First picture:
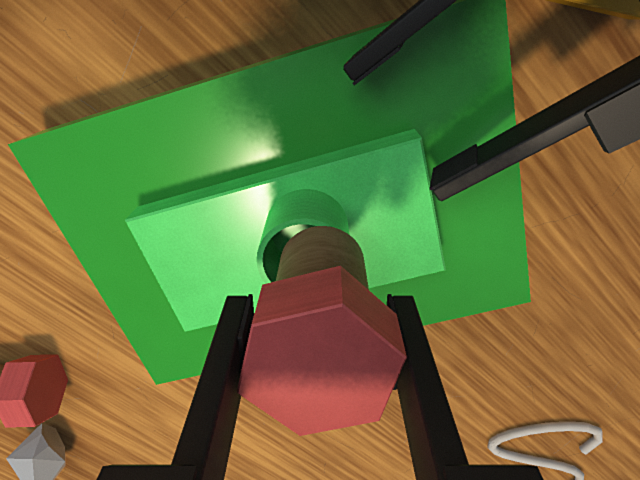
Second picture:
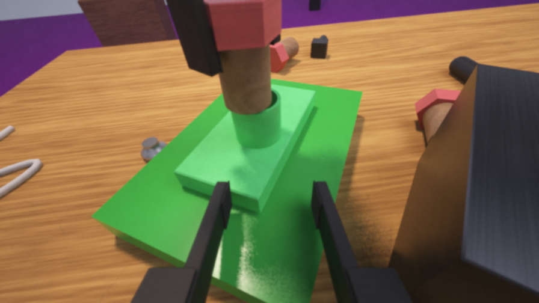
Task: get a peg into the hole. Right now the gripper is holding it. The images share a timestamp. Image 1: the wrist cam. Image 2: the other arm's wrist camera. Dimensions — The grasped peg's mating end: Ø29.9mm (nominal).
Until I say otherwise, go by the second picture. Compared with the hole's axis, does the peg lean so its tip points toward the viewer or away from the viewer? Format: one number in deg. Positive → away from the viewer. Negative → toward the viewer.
1
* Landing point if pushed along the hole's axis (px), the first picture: (322, 261)
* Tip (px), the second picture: (248, 103)
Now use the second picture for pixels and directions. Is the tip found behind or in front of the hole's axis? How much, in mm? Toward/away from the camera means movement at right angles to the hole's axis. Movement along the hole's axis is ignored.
4.9 mm in front
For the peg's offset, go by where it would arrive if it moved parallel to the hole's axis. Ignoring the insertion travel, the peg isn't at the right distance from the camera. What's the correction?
Move it farther from the camera.
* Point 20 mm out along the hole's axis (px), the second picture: (250, 69)
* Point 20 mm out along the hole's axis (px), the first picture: (302, 293)
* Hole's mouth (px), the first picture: (304, 262)
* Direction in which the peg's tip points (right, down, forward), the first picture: [0.02, -0.43, 0.90]
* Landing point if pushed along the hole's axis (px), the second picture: (248, 103)
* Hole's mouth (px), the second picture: (254, 99)
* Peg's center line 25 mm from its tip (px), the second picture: (243, 64)
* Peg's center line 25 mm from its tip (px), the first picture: (321, 300)
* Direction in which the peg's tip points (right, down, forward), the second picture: [0.03, 0.70, 0.71]
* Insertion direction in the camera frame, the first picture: [0.00, -0.45, 0.89]
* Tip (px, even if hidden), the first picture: (322, 261)
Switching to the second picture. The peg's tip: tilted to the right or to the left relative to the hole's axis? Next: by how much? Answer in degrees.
2 degrees left
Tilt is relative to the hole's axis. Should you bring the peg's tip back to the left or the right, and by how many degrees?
The right, 2°
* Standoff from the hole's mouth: 0.5 mm
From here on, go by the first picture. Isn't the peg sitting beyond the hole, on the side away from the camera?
No
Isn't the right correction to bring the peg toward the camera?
No
